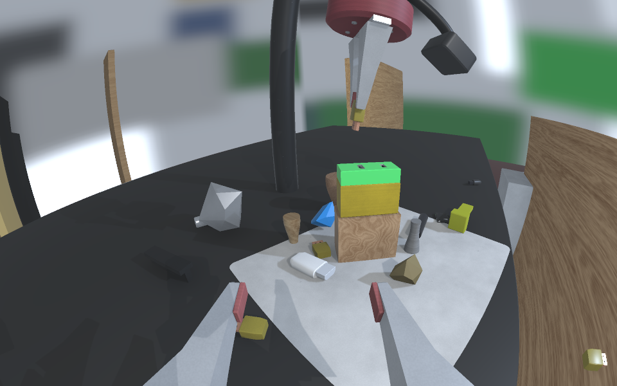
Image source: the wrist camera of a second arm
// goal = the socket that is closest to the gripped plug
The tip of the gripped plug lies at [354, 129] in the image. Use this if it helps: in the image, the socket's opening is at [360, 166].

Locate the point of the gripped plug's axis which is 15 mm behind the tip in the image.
[357, 115]
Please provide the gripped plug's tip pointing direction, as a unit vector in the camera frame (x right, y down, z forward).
[-0.13, 0.92, 0.36]
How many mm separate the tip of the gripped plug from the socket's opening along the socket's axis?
39.1 mm
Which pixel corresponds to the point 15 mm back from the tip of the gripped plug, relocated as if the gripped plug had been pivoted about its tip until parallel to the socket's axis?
[354, 114]
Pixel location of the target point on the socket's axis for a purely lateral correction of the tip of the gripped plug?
[360, 129]
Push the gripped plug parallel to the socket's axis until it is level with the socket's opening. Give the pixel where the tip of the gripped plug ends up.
[355, 167]
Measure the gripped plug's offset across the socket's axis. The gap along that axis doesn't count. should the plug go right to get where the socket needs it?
yes
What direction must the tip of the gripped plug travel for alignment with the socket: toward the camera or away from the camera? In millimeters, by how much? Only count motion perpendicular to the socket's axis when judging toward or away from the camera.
Hard to tell from this view: somewhere between 3.0 mm toward and 13.0 mm away. I'd look again from closer, or from another side.
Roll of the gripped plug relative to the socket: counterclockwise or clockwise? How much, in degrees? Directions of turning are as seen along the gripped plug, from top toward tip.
Can't tell exactly from this view: somewhere between 21° clockwise and 12° counterclockwise. I'd look again from closer, or from another side.
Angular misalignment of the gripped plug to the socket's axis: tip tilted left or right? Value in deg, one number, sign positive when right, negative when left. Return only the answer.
-10
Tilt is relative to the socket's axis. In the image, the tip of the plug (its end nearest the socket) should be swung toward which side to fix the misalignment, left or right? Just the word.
right
